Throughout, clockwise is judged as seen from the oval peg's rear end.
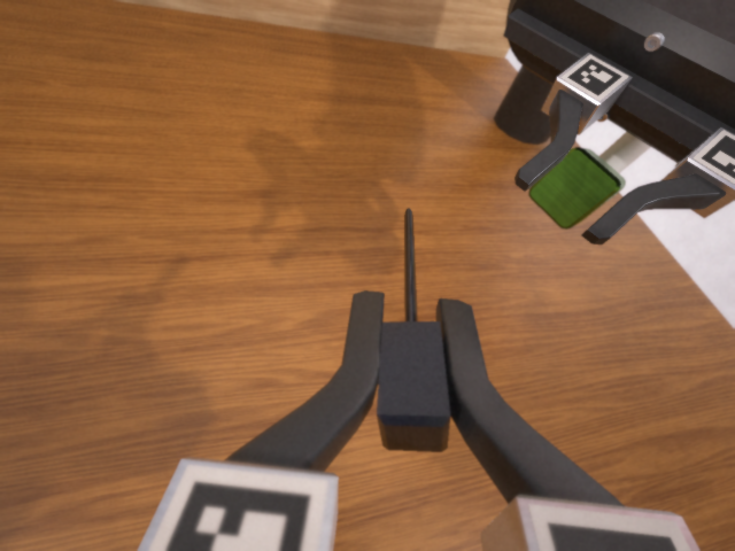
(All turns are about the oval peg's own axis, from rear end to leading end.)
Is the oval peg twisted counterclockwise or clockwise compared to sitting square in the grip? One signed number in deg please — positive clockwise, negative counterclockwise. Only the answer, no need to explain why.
-10
